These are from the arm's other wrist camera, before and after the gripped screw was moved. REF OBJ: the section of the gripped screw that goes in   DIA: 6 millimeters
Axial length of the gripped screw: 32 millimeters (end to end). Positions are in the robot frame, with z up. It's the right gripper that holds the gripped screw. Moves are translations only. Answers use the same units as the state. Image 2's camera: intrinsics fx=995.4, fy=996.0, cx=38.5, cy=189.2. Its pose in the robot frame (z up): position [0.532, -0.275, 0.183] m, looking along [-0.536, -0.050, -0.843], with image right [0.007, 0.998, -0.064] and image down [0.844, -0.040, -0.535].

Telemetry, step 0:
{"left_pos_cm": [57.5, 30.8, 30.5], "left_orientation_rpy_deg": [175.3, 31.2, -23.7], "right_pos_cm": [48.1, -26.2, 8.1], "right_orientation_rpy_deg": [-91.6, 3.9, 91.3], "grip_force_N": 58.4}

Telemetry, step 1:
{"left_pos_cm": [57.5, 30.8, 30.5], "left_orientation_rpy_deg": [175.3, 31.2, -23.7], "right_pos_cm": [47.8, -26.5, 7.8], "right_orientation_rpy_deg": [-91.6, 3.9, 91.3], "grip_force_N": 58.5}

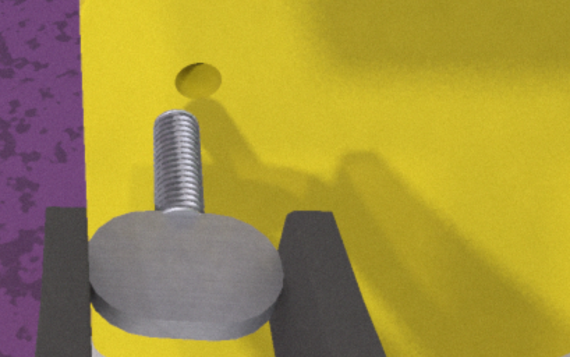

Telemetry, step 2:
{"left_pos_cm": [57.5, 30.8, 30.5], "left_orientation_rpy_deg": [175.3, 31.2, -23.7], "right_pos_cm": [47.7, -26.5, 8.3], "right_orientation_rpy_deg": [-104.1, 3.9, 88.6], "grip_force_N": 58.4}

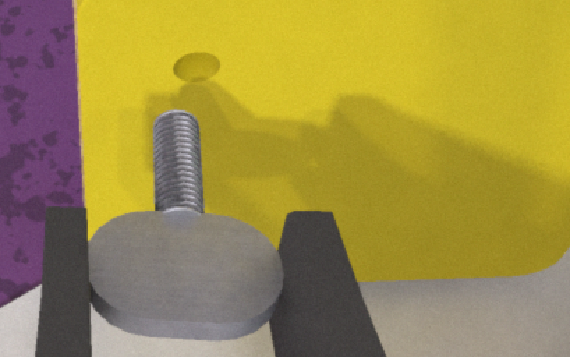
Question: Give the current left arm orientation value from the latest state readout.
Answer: [175.3, 31.2, -23.7]
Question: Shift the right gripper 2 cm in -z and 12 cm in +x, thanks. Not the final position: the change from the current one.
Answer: [12.0, 0.0, -2.0]
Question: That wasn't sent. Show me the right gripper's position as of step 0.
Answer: [48.1, -26.2, 8.1]
